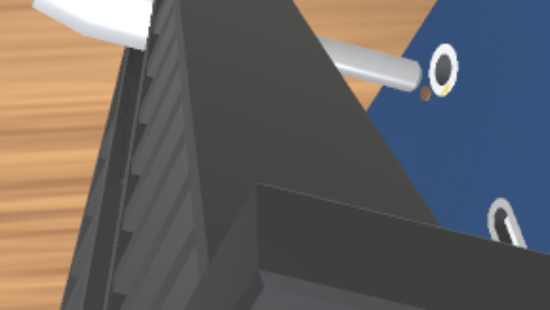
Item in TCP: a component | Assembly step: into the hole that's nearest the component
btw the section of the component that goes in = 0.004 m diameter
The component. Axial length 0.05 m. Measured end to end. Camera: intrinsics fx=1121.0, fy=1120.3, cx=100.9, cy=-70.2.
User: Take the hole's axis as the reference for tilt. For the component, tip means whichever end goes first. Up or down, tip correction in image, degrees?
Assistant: Up 6.2°

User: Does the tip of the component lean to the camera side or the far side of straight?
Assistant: It leans to the camera side, by 6.3°.

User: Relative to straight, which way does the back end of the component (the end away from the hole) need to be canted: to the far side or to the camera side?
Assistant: Camera side

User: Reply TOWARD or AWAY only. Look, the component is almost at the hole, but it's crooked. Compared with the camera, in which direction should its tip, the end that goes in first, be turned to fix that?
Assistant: AWAY

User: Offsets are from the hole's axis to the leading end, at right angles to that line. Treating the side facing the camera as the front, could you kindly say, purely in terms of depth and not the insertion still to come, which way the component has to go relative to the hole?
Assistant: Toward the back

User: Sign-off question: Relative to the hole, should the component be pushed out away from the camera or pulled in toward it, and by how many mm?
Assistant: Out away from the camera, 6 mm

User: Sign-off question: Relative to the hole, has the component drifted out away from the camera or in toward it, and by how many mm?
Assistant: In toward the camera, 6 mm

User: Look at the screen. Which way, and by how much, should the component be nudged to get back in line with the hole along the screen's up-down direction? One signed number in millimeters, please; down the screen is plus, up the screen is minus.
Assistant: -1 mm
